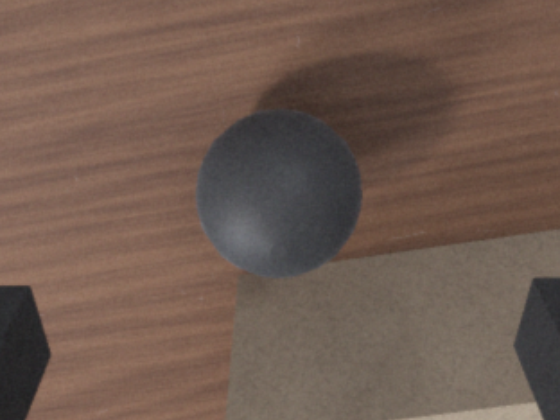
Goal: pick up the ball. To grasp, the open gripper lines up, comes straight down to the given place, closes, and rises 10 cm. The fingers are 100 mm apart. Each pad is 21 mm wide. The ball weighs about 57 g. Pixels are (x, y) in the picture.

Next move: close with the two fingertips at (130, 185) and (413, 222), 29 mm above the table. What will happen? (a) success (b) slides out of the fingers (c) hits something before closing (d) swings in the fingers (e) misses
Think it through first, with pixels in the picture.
Way in: clear.
The fingers overlap it by 28 mm from their tips.
Width at the pads: 56 mm
Once gripped, the pads press on it head-on.
Weight: about 57 g
Center of mass: (279, 191), 6 mm horizontally from the middle of where it's gripped
The pads can hold that.
Answer: a
